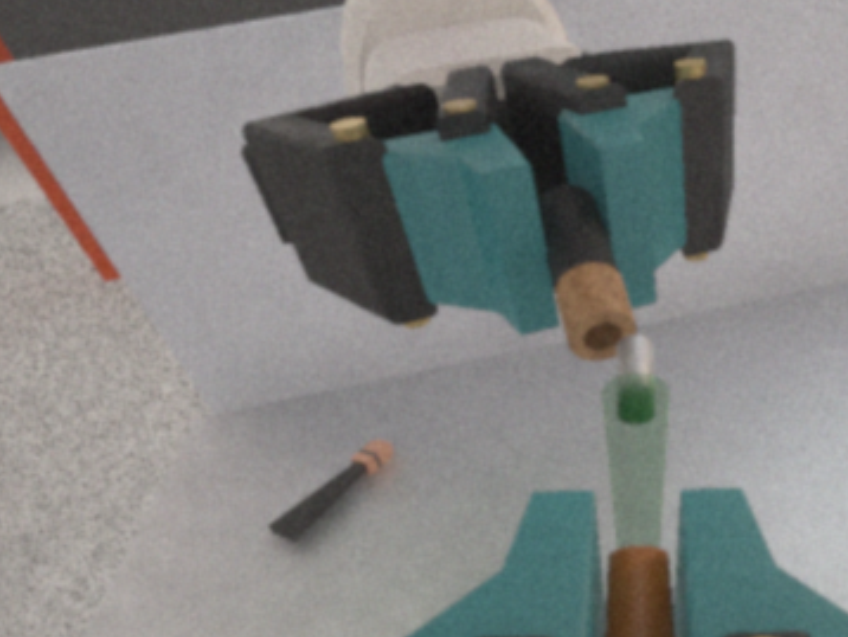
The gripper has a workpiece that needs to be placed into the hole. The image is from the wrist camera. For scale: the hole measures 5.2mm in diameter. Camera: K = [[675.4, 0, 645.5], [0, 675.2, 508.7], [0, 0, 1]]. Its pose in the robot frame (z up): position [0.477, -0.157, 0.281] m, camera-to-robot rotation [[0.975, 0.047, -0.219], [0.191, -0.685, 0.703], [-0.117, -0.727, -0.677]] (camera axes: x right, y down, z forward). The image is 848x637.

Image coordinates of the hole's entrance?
(602, 337)

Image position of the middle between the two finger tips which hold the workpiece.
(638, 556)

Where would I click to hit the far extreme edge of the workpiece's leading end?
(638, 357)

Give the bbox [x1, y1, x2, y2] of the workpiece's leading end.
[617, 334, 653, 357]

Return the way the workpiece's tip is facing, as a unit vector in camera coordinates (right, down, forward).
[-0.02, -0.90, 0.44]

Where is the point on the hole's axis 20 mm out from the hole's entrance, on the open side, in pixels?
(642, 471)

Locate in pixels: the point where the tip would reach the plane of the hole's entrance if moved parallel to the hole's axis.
(630, 330)

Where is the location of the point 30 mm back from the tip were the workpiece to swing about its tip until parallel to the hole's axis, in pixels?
(703, 563)

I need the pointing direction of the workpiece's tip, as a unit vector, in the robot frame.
[-0.16, 0.92, 0.36]

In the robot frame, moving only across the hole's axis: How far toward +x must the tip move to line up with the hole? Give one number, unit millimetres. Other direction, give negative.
-3.2

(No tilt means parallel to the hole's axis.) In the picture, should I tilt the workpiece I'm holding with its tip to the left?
Yes

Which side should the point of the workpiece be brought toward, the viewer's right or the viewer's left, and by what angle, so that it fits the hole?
The viewer's left, 13°

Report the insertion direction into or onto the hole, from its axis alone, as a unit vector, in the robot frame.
[-0.38, 0.85, 0.36]

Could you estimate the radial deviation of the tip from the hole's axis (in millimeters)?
3.5 mm

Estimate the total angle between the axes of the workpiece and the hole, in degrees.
13°
